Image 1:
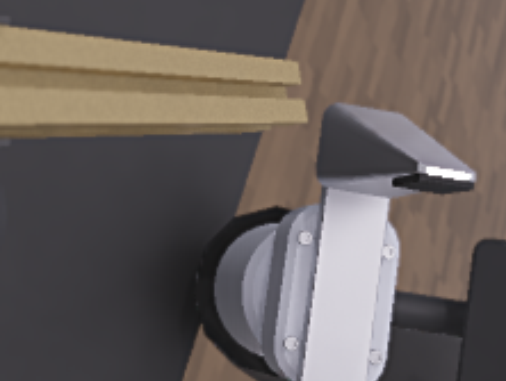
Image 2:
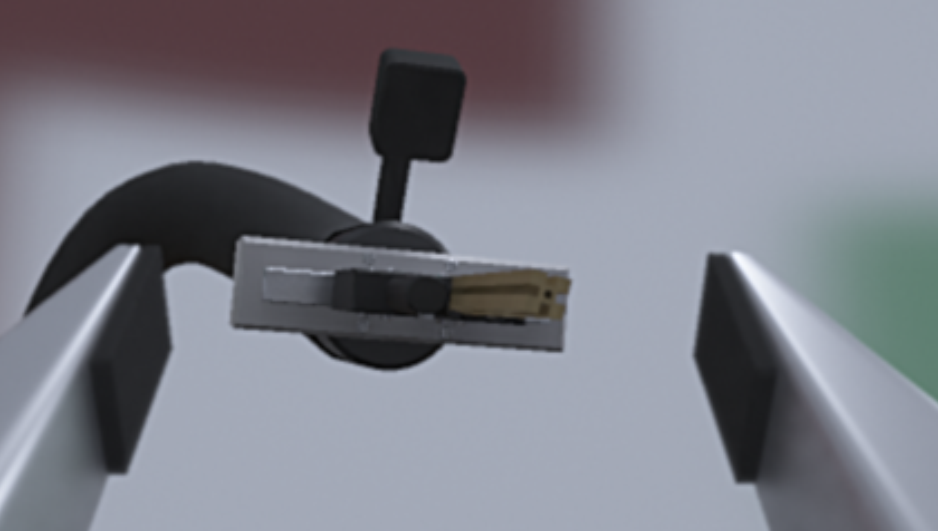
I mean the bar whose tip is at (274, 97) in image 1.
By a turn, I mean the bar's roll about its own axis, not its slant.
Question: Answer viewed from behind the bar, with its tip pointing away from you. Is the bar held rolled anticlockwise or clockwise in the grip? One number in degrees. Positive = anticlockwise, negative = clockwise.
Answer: 11
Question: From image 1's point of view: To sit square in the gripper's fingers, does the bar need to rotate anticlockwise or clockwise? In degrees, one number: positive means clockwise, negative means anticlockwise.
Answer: 11
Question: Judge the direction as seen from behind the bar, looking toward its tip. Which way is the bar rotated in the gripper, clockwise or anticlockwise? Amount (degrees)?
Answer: anticlockwise, 11 deg
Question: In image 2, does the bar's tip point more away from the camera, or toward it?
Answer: toward
